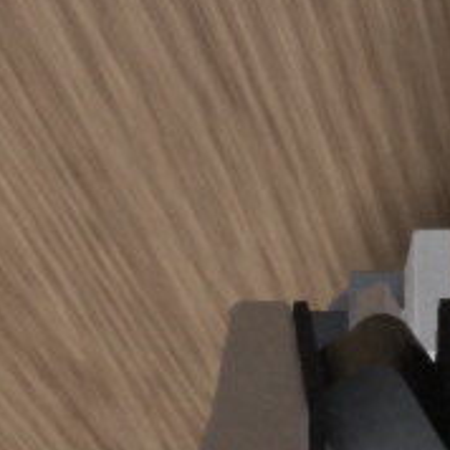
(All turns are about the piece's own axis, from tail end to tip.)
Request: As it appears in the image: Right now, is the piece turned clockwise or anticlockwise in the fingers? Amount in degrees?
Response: 30° anticlockwise

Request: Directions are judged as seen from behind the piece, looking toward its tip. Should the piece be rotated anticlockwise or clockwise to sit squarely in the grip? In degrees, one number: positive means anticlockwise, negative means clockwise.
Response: -30
